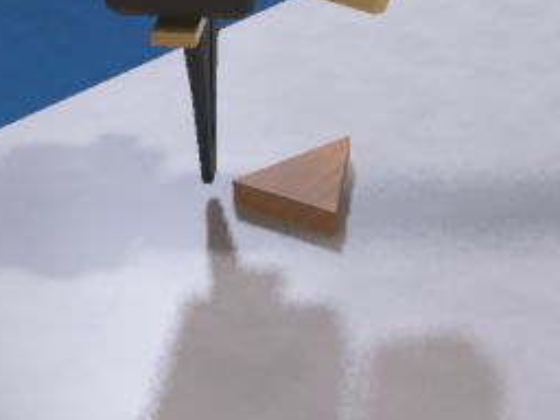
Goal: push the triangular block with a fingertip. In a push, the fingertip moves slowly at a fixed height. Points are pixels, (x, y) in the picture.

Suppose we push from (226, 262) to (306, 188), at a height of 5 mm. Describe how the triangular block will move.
It slides along with almost no turn.
